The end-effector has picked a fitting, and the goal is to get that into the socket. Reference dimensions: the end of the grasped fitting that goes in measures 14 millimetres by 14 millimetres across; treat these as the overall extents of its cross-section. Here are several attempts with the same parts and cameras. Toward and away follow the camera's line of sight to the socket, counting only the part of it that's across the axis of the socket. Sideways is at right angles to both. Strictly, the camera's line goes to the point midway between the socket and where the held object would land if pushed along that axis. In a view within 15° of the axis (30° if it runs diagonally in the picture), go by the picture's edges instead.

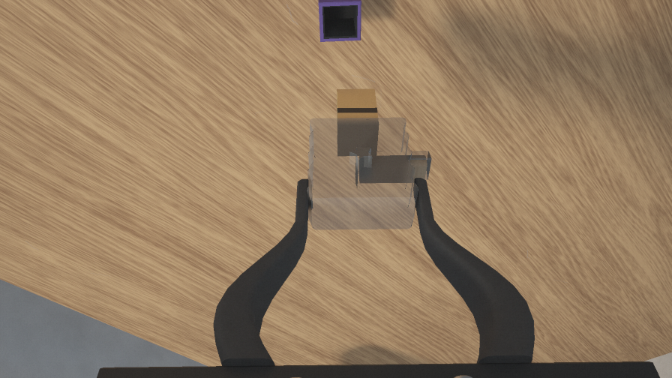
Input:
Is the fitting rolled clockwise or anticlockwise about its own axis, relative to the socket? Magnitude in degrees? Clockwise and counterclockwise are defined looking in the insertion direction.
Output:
Clockwise, 1°
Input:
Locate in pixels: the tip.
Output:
[355, 103]

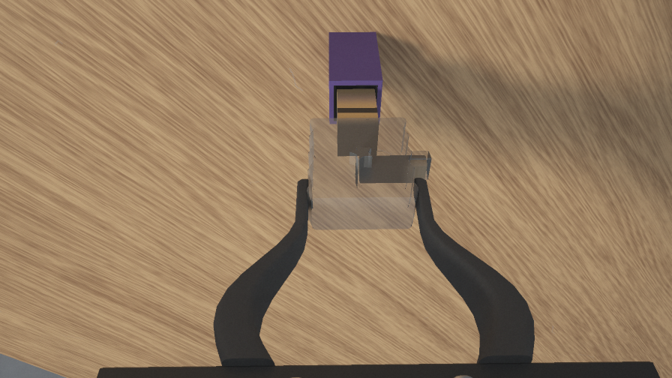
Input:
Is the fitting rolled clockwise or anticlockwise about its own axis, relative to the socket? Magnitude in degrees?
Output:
0°
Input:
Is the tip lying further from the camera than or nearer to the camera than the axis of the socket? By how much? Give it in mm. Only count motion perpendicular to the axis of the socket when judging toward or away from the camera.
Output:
0 mm
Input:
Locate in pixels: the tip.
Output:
[355, 103]

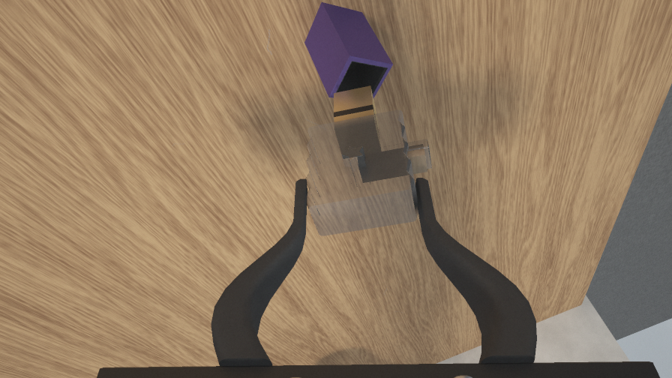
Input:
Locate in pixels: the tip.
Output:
[355, 103]

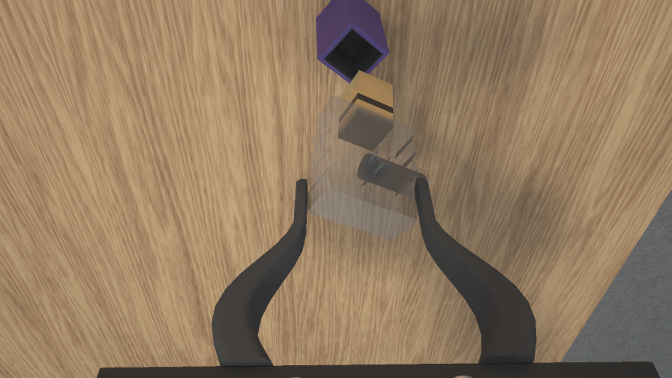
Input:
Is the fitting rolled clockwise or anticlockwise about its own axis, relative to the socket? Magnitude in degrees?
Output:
Anticlockwise, 14°
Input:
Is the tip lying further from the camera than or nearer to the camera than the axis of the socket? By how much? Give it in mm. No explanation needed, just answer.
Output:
Further, 6 mm
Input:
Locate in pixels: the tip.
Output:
[366, 89]

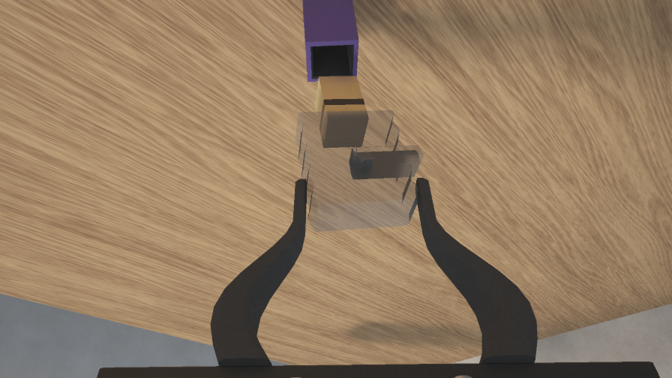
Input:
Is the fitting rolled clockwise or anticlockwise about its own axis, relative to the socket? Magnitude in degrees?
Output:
Clockwise, 7°
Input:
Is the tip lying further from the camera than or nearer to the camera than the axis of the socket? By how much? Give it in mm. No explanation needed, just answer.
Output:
0 mm
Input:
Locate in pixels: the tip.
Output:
[335, 90]

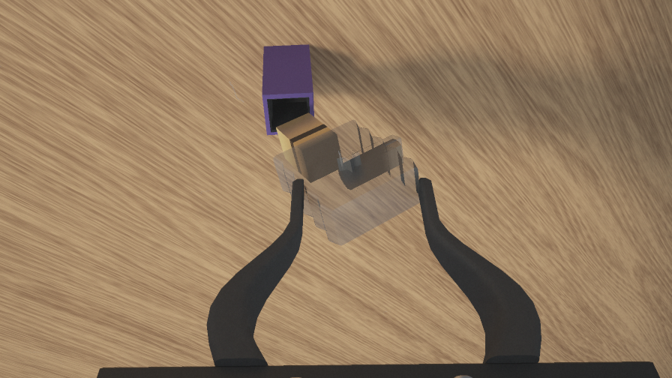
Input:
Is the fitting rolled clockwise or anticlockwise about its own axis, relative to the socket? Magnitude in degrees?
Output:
Anticlockwise, 8°
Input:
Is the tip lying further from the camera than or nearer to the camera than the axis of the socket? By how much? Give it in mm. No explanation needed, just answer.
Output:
0 mm
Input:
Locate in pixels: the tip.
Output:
[295, 135]

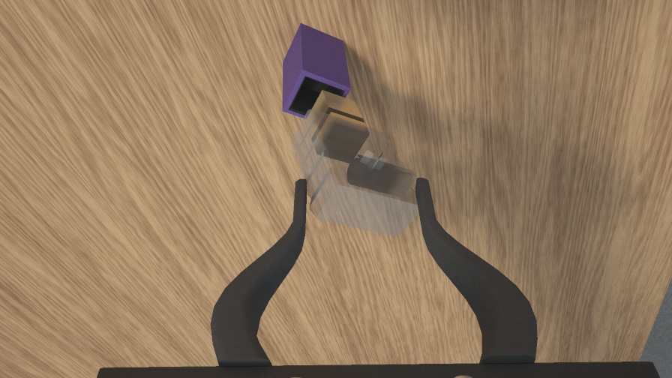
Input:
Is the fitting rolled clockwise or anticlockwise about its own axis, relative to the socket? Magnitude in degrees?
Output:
Clockwise, 2°
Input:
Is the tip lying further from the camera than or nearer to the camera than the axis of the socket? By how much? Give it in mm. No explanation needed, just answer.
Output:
Further, 3 mm
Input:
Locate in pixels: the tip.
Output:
[329, 109]
